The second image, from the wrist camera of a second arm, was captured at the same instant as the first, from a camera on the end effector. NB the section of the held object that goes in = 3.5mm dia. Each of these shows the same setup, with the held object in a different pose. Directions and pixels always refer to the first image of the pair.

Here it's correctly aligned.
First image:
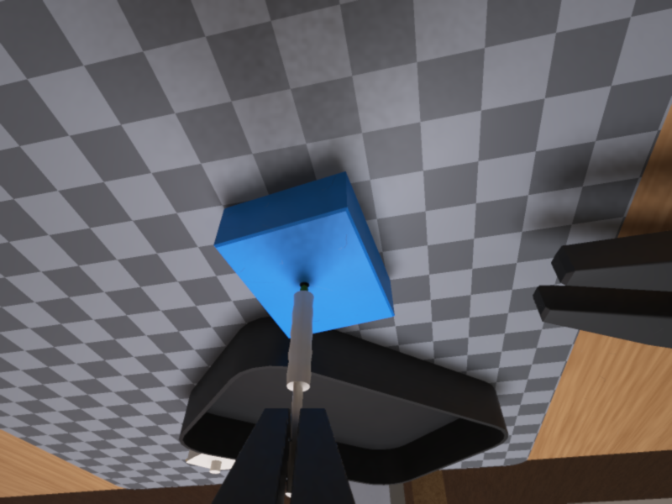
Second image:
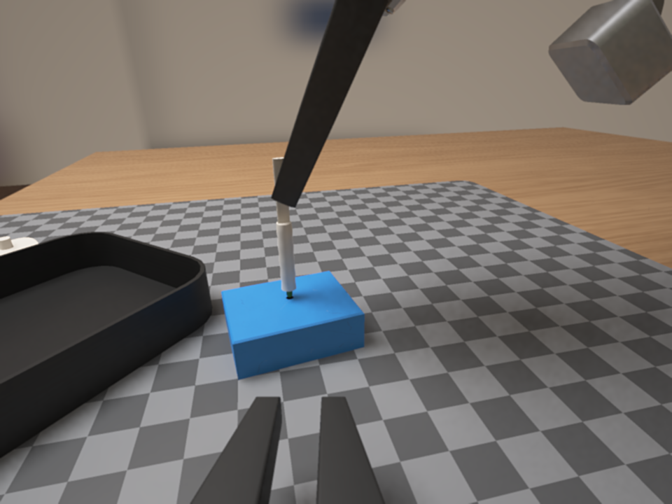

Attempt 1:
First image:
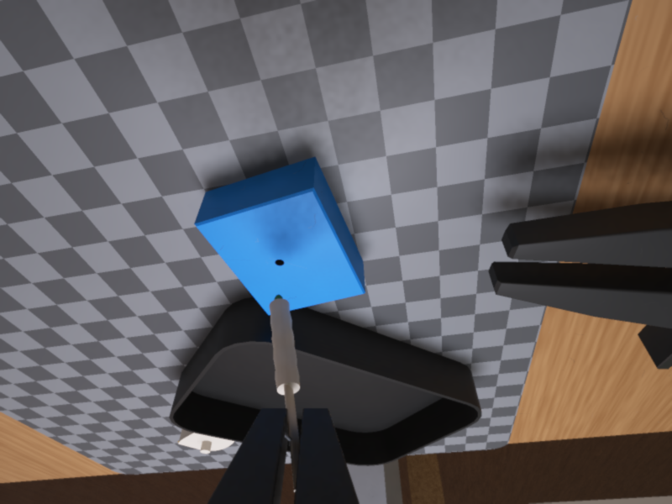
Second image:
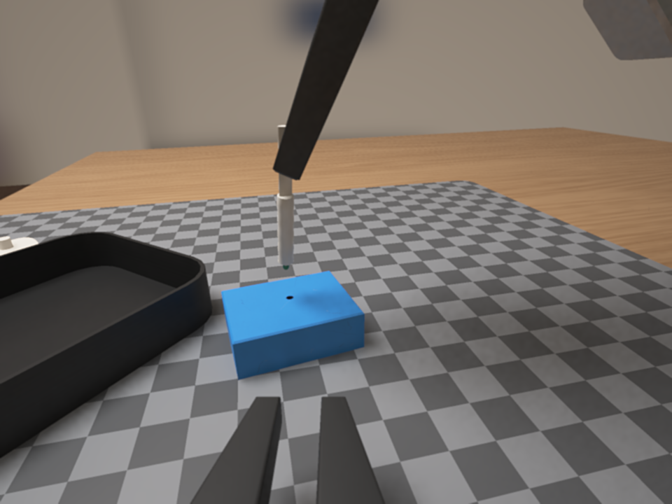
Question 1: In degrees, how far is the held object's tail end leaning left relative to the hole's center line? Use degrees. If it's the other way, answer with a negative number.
-9
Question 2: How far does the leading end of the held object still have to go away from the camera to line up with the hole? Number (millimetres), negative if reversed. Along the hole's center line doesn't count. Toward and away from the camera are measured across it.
-0.5
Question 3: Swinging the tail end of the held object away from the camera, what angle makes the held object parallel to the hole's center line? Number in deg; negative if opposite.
7
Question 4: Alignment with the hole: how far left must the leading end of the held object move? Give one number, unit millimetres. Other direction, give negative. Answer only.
1.2
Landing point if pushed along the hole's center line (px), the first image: [282, 263]
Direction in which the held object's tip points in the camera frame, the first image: [-0.18, -0.65, 0.74]

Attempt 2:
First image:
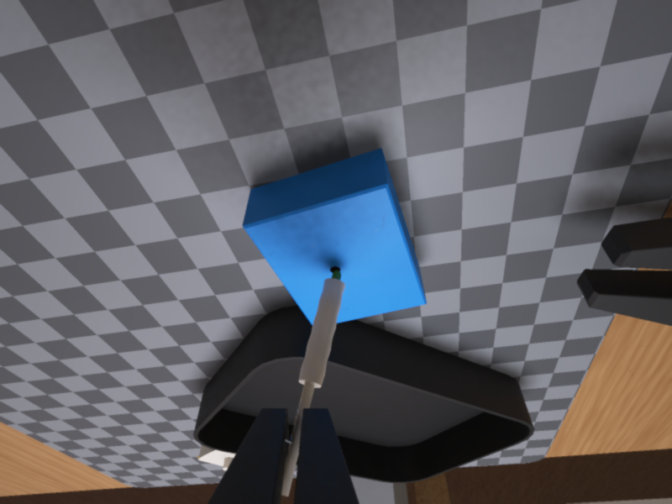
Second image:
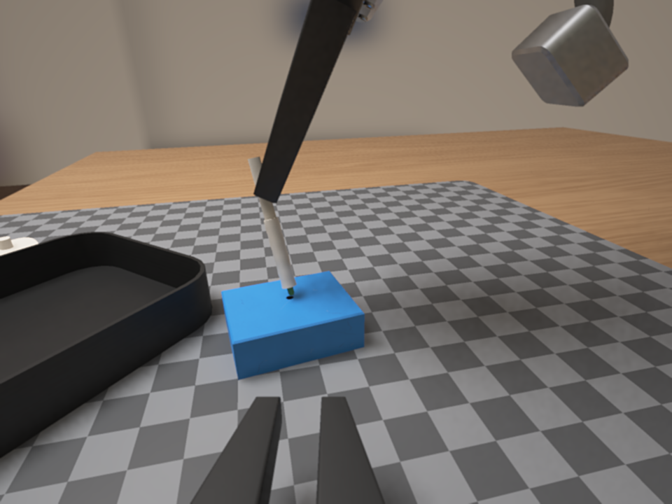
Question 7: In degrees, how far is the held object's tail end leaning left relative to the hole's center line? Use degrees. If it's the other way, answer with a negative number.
13
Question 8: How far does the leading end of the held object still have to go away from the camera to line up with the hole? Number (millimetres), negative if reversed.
1.3
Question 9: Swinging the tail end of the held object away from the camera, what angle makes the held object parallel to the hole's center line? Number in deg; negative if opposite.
-13
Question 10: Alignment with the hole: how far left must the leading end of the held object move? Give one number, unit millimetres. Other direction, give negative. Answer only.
0.9
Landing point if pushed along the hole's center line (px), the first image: [337, 267]
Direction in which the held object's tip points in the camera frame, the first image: [0.22, -0.84, 0.50]

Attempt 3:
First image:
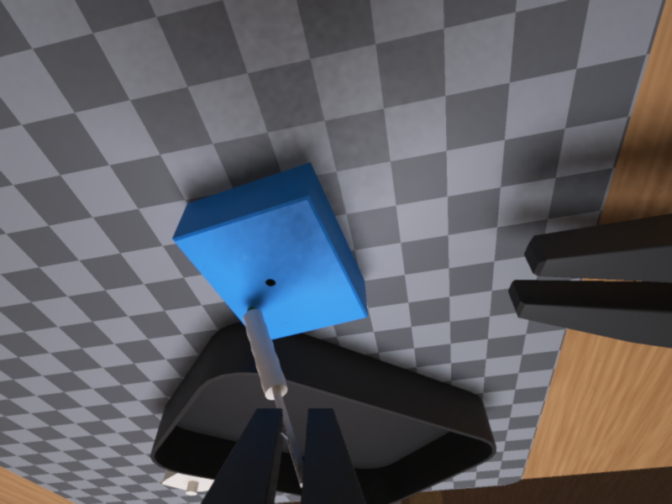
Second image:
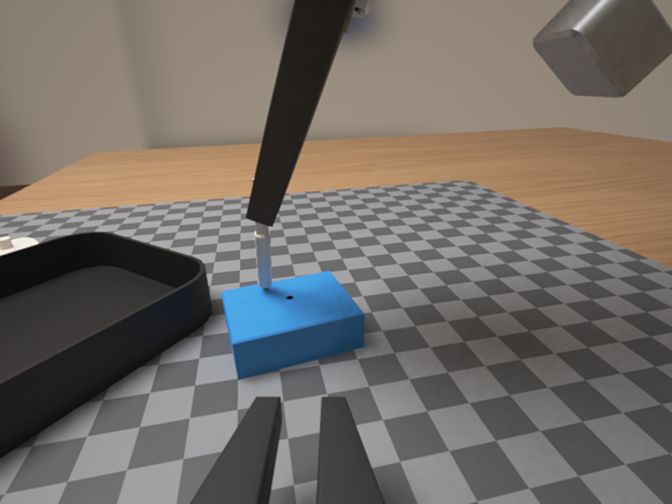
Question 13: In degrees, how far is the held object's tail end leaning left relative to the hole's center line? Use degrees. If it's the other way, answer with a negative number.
-18
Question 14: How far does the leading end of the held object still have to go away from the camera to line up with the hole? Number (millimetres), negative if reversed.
-17.0
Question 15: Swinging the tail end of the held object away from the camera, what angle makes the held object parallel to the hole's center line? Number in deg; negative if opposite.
11
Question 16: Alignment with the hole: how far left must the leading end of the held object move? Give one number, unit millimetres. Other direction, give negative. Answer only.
-6.3
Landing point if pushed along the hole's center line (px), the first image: [250, 307]
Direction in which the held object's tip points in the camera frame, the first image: [-0.35, -0.55, 0.75]

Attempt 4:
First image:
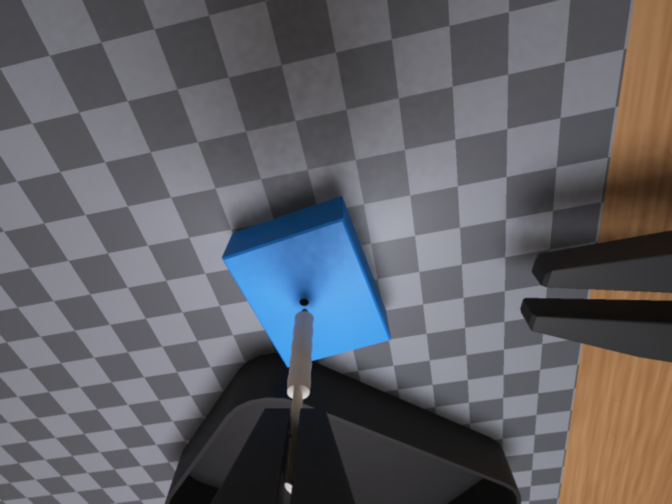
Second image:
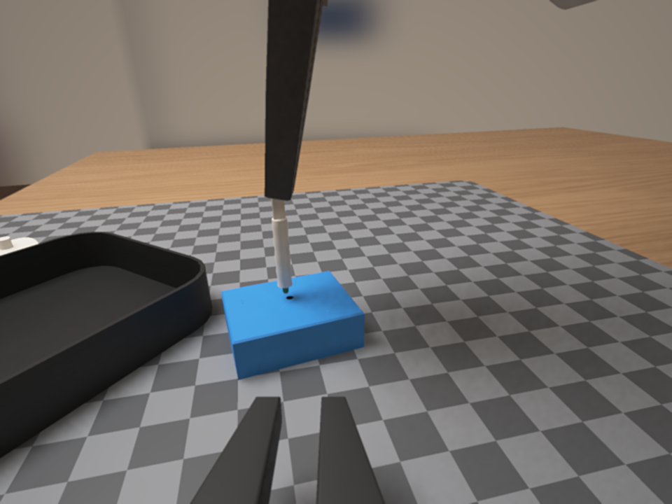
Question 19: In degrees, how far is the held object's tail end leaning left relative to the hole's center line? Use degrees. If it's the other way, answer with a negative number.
0
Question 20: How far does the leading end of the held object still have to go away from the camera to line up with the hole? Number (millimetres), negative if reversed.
-1.8
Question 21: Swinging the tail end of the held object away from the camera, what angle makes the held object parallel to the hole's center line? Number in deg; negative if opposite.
0
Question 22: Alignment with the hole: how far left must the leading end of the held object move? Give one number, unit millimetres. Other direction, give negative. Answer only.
0.6
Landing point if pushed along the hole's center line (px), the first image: [305, 305]
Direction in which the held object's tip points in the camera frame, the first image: [-0.01, -0.53, 0.85]

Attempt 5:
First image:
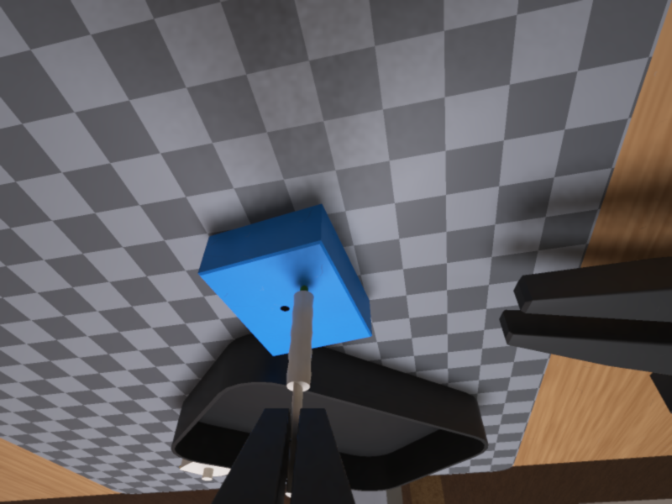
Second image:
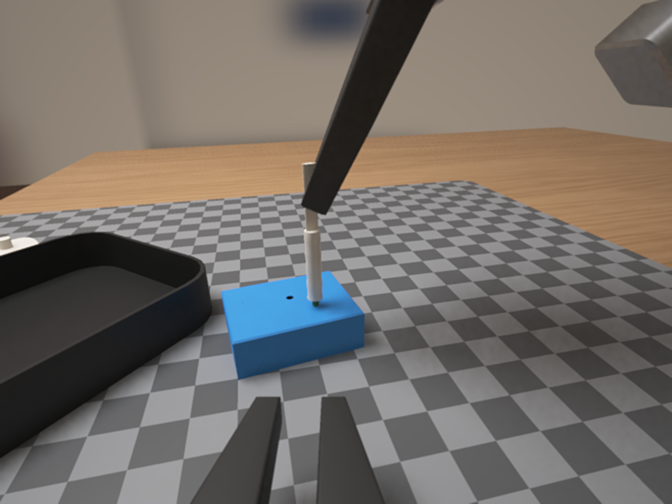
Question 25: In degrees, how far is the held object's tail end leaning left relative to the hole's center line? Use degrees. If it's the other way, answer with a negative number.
0
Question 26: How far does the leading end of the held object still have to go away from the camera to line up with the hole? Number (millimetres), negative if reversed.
15.8
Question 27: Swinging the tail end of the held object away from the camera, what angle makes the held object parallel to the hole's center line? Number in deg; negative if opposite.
0
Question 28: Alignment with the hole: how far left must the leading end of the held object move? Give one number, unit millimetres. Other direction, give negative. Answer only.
7.4
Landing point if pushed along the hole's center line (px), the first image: [304, 286]
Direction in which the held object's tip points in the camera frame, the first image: [0.00, -0.72, 0.70]
